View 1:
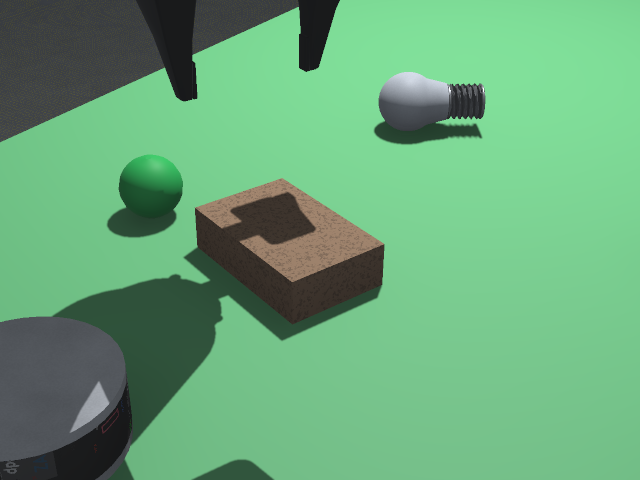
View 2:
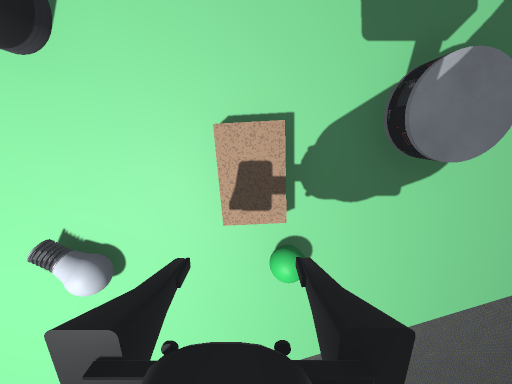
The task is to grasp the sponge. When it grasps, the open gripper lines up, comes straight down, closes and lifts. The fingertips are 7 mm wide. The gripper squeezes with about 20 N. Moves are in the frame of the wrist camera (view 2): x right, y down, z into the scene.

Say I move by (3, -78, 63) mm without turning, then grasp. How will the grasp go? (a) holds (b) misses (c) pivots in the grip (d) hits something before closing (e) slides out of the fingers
a

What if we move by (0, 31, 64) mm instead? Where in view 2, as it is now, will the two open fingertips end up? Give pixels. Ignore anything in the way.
(211, 273) and (283, 272)

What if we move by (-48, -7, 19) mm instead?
(133, 243) and (225, 243)
